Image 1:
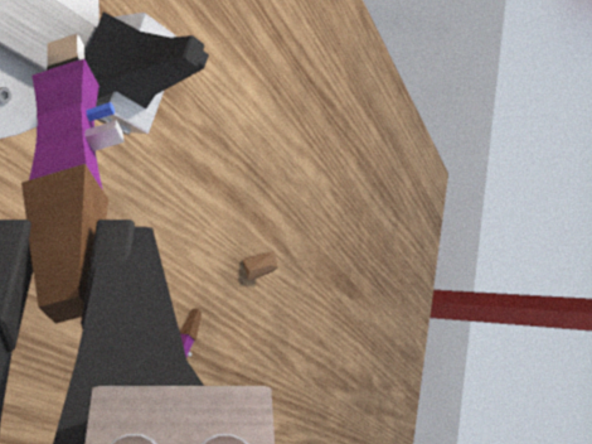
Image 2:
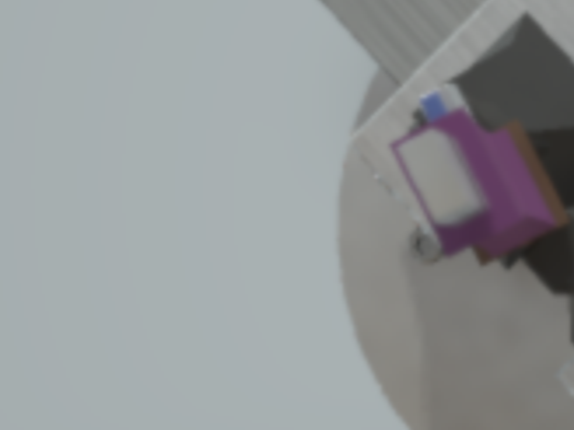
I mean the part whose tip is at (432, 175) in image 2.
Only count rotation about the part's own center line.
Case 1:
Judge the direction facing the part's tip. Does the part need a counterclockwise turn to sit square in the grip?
Yes

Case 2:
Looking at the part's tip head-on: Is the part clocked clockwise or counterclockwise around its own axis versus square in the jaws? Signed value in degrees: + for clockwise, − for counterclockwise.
16

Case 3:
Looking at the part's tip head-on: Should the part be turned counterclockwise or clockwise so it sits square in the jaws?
Counterclockwise

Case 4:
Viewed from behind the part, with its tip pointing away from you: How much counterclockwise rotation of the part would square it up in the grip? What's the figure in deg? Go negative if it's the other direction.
-16
